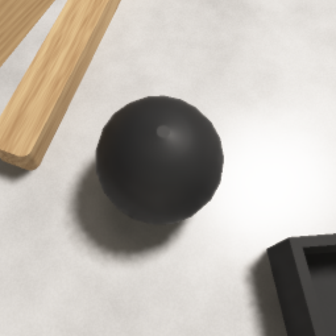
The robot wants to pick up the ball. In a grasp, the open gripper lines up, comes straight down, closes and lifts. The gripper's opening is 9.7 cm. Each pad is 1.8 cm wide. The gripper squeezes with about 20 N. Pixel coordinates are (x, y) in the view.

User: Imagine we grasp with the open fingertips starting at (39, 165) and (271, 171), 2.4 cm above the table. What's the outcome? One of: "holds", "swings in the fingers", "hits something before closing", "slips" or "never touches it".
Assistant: holds
